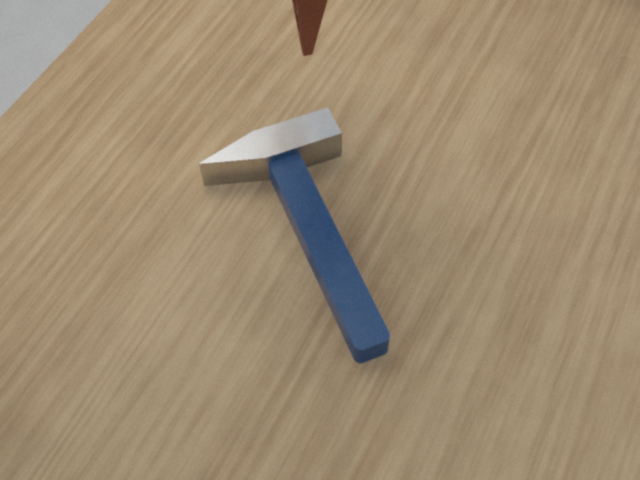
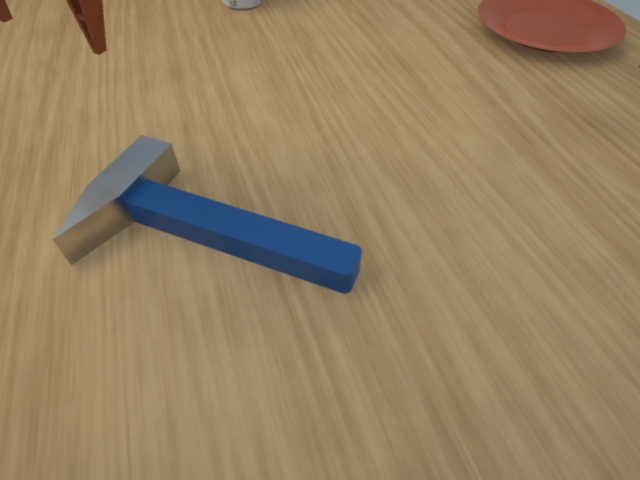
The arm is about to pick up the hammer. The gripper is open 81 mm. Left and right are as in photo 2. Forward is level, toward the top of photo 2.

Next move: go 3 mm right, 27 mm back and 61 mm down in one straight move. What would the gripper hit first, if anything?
Nothing
